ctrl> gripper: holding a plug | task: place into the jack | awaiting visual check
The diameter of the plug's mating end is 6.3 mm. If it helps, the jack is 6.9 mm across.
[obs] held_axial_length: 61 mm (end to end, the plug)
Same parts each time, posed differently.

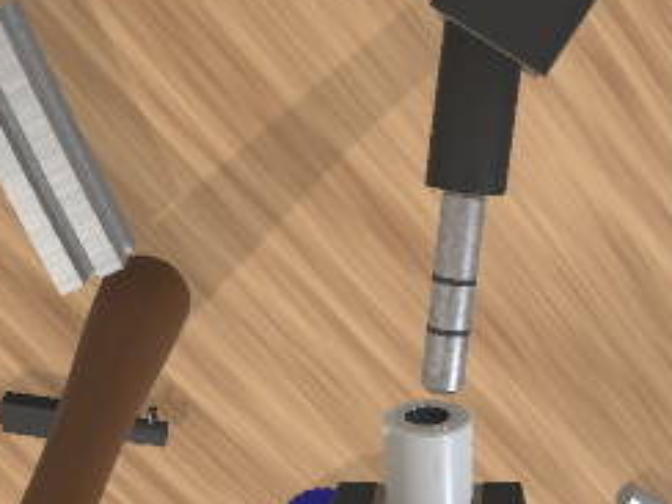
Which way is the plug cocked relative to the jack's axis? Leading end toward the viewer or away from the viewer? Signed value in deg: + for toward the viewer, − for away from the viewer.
+4
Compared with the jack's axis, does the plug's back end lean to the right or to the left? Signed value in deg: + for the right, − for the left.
+7
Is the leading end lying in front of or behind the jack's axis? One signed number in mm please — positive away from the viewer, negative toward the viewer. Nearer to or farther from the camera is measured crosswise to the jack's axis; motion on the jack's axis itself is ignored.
+1.9
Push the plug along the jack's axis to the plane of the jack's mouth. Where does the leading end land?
[441, 410]
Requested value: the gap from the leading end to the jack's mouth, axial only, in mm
3.3

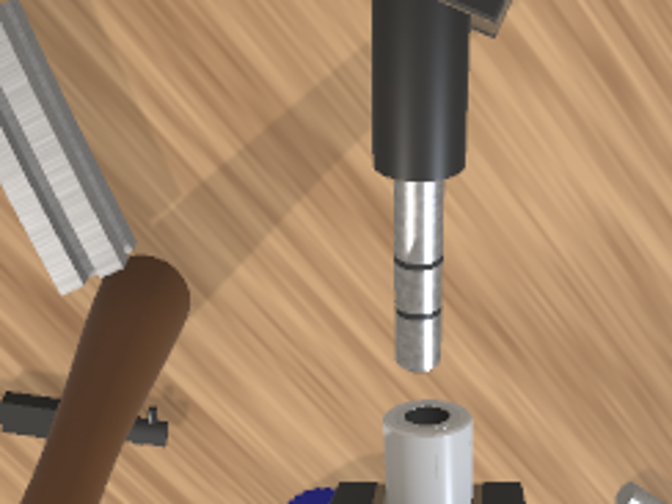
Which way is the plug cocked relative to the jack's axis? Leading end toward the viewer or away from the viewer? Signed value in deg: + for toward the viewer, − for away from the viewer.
-13
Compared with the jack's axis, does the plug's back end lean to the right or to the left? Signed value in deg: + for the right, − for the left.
+1
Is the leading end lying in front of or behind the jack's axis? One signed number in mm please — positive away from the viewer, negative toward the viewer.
-5.0
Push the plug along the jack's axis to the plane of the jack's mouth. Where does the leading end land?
[420, 430]
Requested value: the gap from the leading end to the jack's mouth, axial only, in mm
10.2

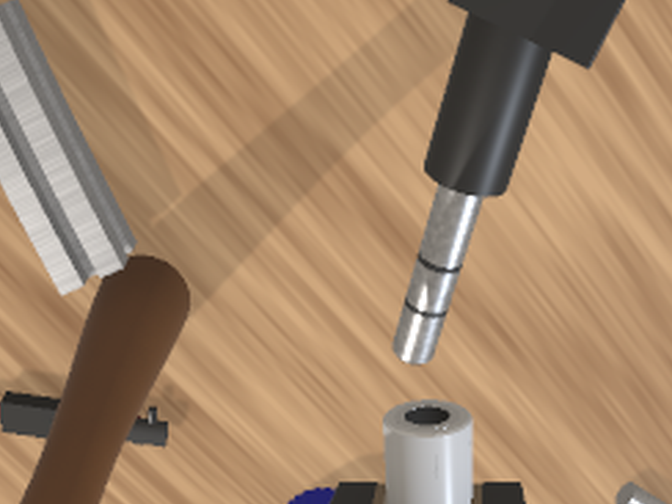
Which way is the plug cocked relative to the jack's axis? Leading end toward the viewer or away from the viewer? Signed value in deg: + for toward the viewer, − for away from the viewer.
-15
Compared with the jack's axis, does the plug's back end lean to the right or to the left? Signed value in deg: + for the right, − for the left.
+15
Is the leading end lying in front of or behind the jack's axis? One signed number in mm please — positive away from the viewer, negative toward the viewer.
+3.2
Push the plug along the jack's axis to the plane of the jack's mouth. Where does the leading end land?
[412, 407]
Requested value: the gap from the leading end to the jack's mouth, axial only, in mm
8.4

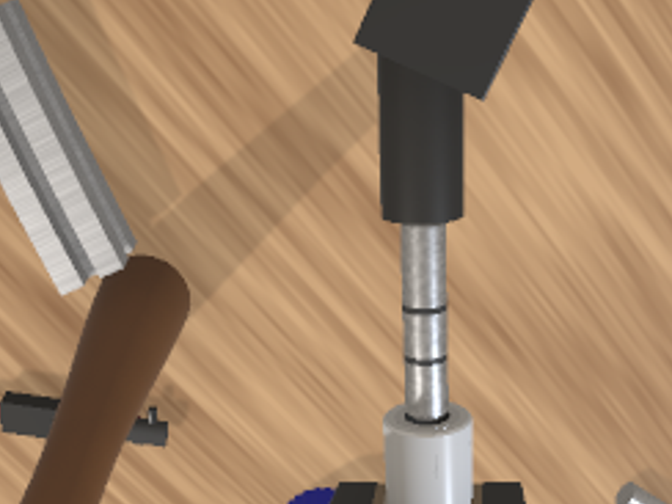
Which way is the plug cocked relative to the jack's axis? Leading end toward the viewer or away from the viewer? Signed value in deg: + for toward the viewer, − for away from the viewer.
0
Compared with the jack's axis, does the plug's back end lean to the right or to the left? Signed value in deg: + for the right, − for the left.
0
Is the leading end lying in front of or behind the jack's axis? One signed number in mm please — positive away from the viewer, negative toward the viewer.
0.0
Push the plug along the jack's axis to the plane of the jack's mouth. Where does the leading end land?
[427, 416]
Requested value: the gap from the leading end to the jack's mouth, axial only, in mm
0.1

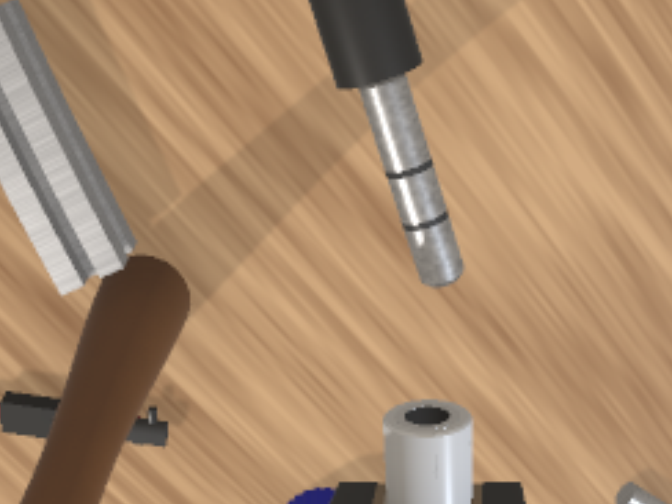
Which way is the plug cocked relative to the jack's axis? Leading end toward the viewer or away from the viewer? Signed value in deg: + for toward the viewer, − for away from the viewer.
-7
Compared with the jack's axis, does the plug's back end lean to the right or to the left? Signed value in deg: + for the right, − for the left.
-15
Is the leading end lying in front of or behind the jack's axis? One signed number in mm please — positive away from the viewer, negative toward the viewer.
-2.5
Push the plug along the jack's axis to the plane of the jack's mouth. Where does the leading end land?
[446, 422]
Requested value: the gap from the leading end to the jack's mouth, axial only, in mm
21.5

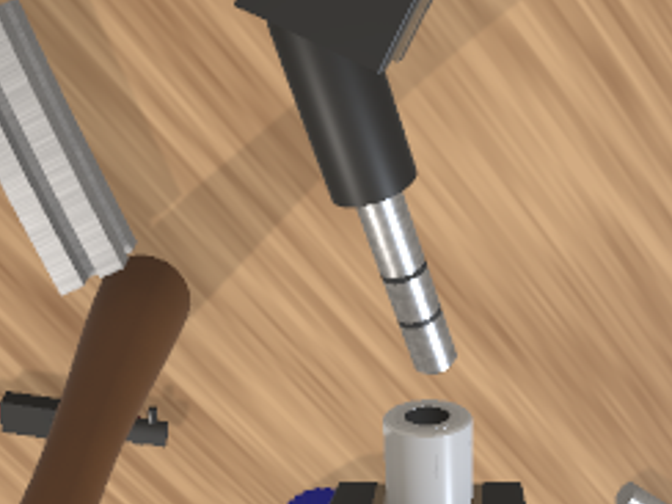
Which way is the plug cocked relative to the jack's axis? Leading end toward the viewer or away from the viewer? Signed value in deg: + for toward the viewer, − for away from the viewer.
-16
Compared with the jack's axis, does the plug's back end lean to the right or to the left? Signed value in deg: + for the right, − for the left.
-15
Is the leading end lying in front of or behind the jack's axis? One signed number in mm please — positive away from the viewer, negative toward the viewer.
-1.2
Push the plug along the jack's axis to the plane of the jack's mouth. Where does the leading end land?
[438, 419]
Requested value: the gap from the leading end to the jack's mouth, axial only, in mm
8.6

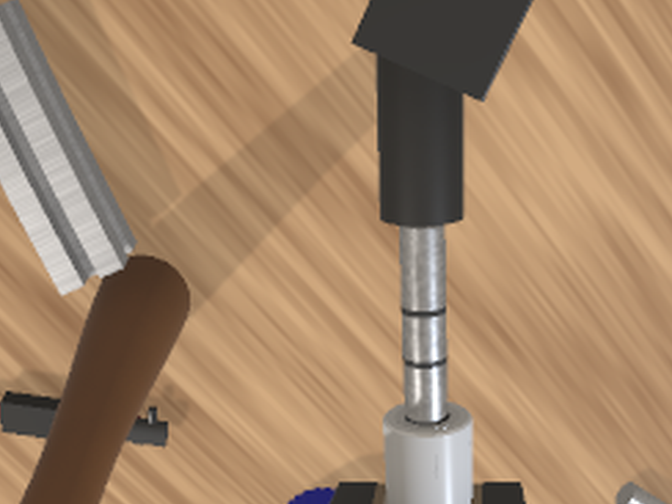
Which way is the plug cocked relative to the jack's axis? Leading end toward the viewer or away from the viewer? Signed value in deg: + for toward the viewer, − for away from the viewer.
0
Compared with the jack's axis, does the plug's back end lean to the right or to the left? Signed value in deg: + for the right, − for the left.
0
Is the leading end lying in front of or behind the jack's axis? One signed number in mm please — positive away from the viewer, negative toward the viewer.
-1.2
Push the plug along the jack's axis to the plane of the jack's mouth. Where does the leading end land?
[426, 419]
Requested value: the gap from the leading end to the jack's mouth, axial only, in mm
0.2

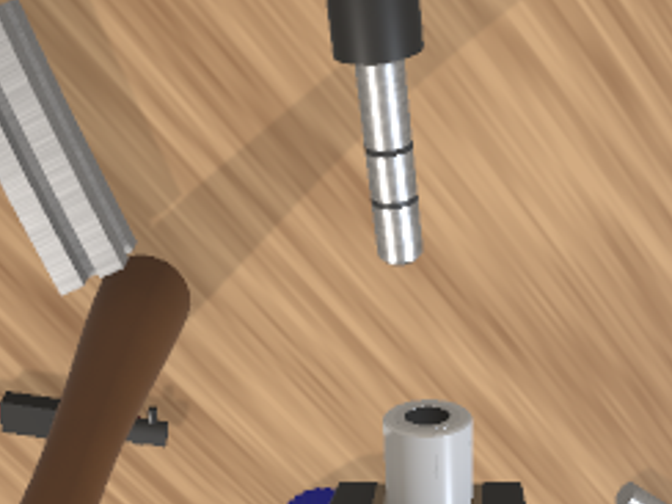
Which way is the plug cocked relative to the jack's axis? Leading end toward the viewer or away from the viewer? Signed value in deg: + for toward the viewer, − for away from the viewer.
-13
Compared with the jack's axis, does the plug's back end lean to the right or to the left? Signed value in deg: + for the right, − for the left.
-4
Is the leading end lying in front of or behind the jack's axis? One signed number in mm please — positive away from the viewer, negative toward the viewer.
0.0
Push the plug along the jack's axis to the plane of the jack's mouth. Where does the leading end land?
[406, 416]
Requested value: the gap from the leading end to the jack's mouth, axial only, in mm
24.2
